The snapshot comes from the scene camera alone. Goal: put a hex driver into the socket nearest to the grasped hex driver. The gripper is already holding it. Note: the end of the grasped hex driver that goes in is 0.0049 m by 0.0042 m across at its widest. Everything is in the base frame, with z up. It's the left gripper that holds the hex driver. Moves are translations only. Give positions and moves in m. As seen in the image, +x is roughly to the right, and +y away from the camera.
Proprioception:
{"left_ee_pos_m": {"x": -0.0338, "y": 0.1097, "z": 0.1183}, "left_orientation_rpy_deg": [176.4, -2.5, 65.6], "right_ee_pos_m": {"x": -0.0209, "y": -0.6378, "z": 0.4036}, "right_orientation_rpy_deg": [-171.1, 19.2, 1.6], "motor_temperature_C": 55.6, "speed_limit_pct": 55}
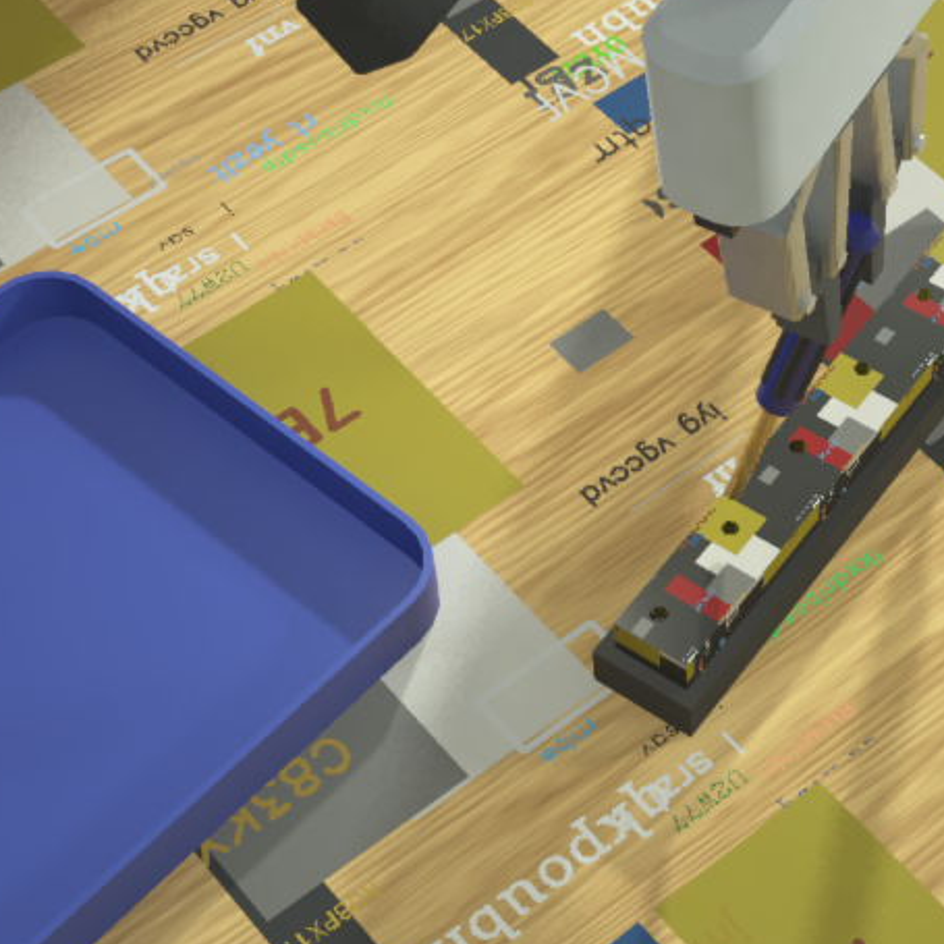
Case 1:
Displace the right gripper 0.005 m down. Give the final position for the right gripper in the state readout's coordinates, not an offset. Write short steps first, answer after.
Now at {"x": -0.0209, "y": -0.6378, "z": 0.4036}
Move by {"x": 0.0000, "y": 0.0000, "z": -0.0050}
x: -0.0209 + 0.0000 = -0.0209
y: -0.6378 + 0.0000 = -0.6378
z: 0.4036 - 0.0050 = 0.3986
=> {"x": -0.0209, "y": -0.6378, "z": 0.3986}

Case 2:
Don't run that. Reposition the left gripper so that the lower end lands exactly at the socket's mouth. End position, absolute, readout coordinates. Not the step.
{"x": -0.0338, "y": 0.1052, "z": 0.1082}
